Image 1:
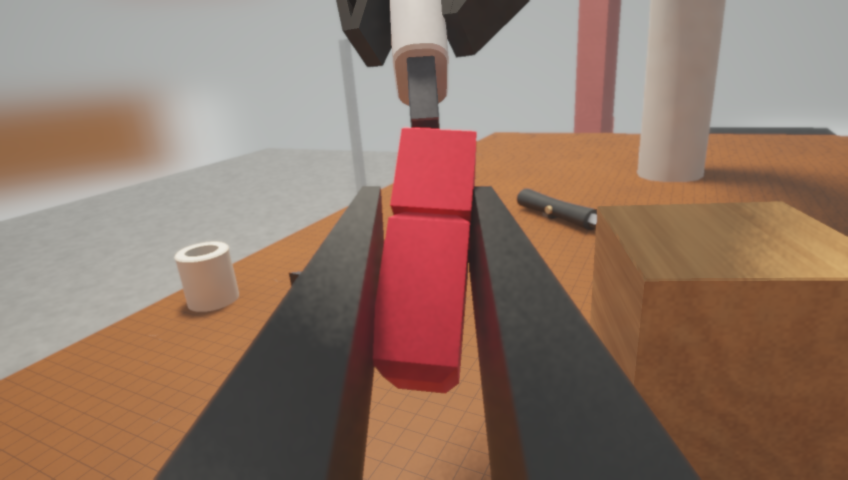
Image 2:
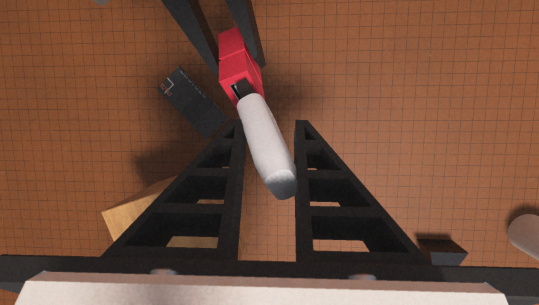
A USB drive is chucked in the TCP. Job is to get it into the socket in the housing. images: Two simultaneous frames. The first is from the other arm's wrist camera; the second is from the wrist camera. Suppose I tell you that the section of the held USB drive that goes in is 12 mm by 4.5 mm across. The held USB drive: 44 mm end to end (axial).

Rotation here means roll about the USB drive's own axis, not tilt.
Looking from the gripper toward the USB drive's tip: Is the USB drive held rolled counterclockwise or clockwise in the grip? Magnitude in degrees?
24° counterclockwise
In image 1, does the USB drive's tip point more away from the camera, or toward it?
Toward
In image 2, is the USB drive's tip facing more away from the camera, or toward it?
Away
